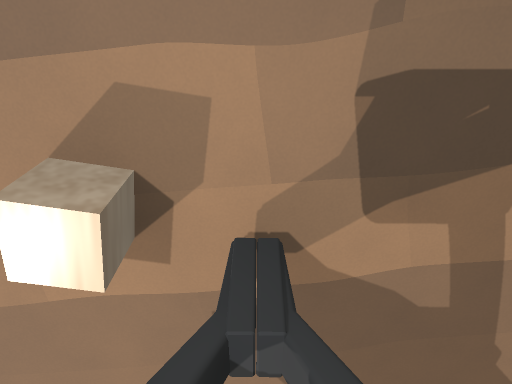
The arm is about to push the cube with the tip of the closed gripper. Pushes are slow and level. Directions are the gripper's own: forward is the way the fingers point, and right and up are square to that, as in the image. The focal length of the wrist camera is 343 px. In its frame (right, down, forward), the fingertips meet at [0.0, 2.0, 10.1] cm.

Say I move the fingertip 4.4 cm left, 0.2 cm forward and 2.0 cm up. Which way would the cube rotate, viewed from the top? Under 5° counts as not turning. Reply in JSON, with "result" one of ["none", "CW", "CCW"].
{"result": "CCW"}

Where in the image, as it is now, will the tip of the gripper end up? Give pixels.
[91, 197]

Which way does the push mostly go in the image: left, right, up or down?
left

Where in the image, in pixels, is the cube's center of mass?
[74, 222]

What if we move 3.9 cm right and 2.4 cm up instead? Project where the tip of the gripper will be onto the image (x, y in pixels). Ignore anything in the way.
[407, 190]
